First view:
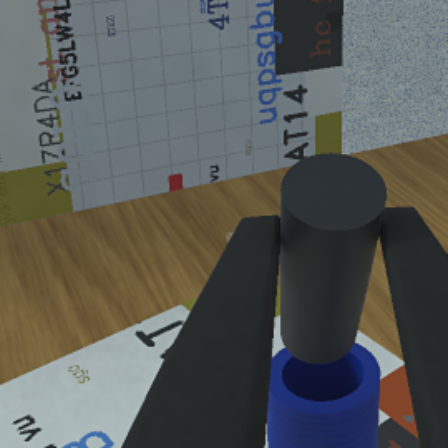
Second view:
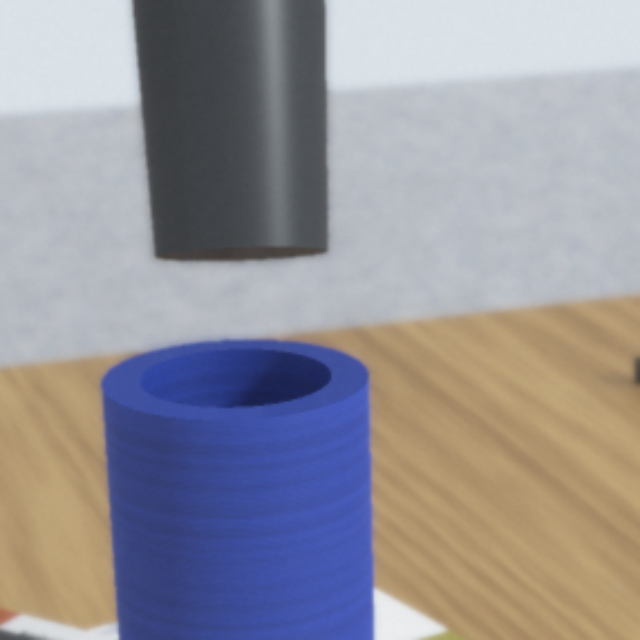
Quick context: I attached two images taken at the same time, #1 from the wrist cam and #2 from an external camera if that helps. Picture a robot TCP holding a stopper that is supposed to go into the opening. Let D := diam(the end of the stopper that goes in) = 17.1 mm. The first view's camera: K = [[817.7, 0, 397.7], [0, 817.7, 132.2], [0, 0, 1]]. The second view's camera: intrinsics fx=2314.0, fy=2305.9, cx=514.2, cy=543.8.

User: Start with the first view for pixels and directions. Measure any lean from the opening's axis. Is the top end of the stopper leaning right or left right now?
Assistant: Right
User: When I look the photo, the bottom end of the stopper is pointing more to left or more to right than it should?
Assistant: left
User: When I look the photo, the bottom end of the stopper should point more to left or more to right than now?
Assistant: right
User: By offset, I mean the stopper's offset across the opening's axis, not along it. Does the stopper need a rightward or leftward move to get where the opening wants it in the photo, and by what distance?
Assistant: Rightward, 0.9 mm
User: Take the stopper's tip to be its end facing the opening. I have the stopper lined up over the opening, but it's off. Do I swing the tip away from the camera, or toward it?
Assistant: Toward the camera.
